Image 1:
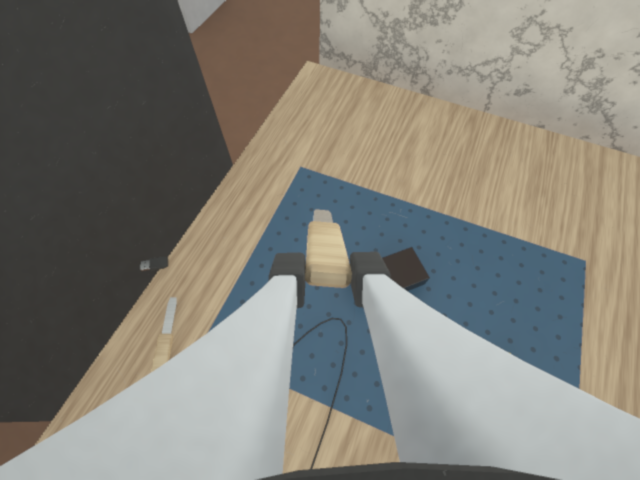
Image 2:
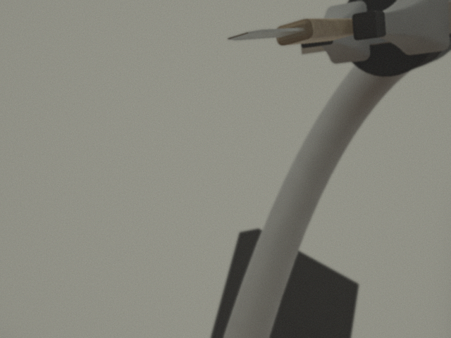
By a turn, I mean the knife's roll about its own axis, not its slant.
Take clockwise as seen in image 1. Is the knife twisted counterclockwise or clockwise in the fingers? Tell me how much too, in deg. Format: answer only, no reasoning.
clockwise, 6°

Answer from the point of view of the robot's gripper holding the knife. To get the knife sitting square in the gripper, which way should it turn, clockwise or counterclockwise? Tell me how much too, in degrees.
counterclockwise, 6°
